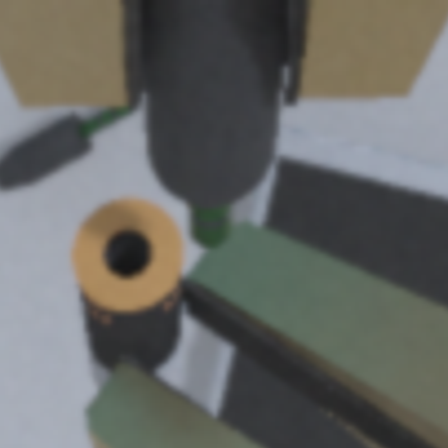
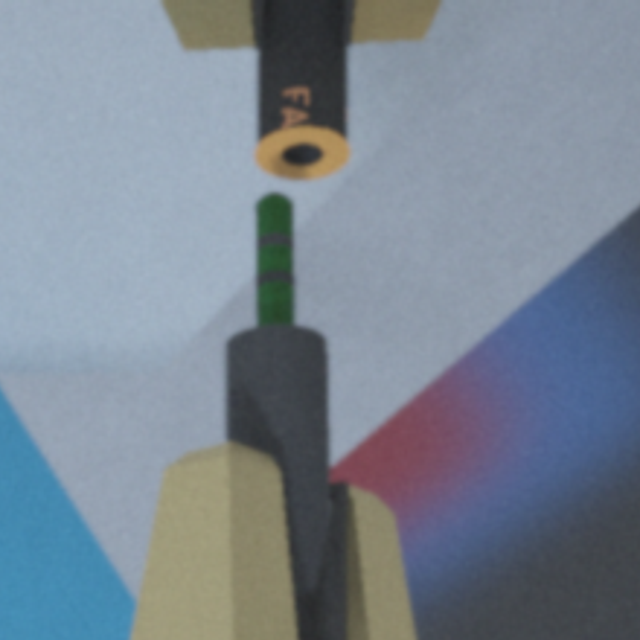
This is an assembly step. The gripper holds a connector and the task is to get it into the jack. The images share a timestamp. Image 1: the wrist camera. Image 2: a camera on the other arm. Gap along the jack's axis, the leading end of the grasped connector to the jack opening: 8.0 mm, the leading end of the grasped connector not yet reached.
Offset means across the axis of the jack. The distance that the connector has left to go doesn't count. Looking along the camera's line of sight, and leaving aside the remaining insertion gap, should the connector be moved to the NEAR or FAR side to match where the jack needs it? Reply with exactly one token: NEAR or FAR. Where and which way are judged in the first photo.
FAR

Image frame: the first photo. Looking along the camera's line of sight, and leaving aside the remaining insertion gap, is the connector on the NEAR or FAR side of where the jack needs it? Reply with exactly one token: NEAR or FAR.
NEAR
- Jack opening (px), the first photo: [127, 254]
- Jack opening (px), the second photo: [302, 154]
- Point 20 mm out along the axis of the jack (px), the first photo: [117, 127]
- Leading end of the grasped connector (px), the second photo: [274, 199]

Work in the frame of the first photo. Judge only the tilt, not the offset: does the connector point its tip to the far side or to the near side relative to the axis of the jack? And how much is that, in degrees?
Far side, 2°
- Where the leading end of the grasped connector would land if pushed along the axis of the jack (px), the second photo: [274, 116]
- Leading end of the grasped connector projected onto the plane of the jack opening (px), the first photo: [209, 275]
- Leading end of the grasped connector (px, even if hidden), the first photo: [209, 229]
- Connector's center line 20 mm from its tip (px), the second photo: [277, 409]
